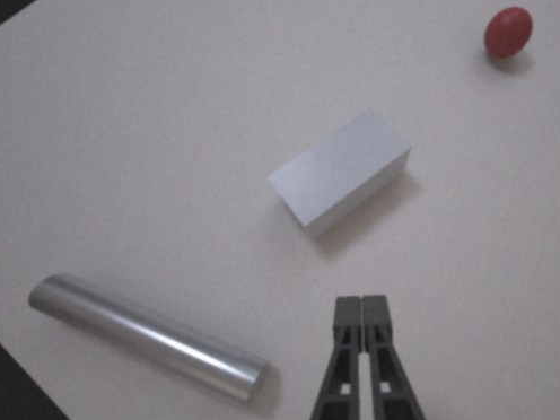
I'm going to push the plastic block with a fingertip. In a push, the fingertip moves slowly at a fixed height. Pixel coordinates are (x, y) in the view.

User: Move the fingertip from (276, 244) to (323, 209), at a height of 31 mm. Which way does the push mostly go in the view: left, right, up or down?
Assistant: right

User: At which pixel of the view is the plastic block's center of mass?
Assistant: (341, 173)

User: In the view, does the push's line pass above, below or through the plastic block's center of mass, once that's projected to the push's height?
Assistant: Below it

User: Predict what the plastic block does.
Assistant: It slides, and turns counterclockwise by about 10° (seen from above).
